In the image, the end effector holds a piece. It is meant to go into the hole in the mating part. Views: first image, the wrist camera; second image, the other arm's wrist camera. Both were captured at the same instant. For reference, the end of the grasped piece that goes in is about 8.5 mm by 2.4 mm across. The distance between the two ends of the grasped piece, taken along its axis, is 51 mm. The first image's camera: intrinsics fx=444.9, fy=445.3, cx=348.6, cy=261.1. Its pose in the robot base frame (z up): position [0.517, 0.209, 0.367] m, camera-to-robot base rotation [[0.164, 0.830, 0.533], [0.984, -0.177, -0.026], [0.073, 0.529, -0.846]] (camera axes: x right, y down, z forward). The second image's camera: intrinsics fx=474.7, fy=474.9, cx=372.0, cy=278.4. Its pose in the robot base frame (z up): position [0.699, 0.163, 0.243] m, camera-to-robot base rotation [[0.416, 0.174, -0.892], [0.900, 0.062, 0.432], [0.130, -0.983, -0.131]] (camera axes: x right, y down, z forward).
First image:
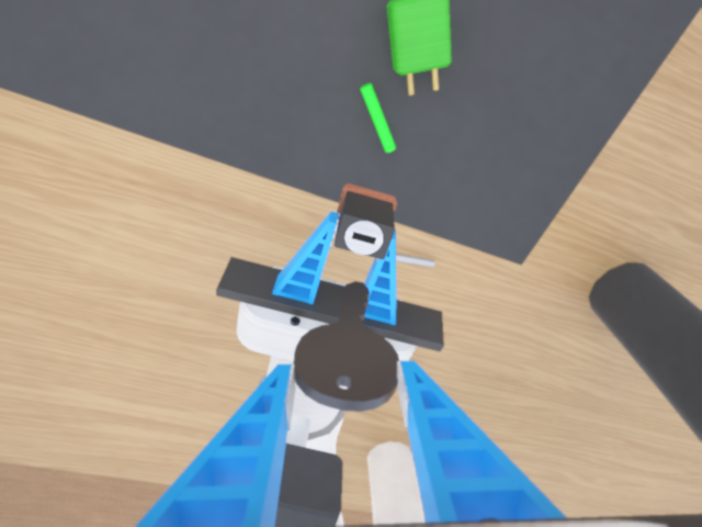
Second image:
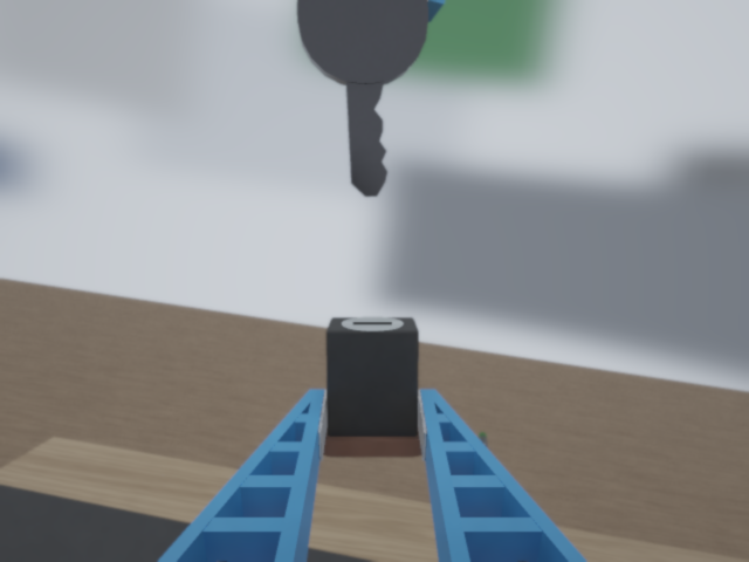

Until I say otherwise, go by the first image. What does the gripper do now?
Tilt the piece's back end 3 degrees right, pivoting on its tip. Turn it 7 degrees clockwise, as seen from its back end. Move the piece 0.9 mm right and 2.2 mm toward the camera. Then slide it straight in.
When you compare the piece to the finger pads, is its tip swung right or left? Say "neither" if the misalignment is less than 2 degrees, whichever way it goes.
Right
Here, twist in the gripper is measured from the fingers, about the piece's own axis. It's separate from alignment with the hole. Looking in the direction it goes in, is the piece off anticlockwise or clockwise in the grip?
clockwise
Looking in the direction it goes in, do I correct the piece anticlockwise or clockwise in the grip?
anticlockwise
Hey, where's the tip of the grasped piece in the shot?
(358, 284)
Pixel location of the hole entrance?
(364, 238)
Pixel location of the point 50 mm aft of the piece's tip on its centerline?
(341, 402)
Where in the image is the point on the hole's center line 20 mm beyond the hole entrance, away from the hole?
(362, 264)
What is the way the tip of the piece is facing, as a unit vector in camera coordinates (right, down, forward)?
[0.10, -0.50, 0.86]
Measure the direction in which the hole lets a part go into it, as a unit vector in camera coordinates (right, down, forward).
[0.06, -0.51, 0.86]
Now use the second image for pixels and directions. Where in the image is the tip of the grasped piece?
(370, 196)
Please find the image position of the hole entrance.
(372, 323)
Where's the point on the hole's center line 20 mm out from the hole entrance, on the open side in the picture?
(372, 238)
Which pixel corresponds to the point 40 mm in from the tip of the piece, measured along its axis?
(362, 2)
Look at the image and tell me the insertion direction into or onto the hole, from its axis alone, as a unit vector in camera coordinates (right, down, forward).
[0.00, 0.99, 0.14]
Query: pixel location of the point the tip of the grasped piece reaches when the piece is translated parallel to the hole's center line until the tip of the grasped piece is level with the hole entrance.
(370, 325)
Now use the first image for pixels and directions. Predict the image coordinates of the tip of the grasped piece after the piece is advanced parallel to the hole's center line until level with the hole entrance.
(361, 243)
